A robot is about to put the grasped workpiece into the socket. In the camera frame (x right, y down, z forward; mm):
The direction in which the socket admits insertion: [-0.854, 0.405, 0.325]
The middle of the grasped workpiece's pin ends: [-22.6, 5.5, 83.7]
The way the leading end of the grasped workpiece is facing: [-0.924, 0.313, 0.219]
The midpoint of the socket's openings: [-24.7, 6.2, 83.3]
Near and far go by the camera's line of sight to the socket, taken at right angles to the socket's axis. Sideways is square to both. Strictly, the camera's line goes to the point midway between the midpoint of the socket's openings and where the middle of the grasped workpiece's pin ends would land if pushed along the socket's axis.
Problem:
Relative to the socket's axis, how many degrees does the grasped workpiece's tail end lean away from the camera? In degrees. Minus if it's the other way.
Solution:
+6
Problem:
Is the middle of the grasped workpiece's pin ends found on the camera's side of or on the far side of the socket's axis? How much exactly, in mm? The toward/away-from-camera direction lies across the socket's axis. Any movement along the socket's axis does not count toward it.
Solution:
1.1 mm to the far side
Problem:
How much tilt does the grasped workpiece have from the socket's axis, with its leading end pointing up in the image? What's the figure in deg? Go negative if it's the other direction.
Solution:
+7
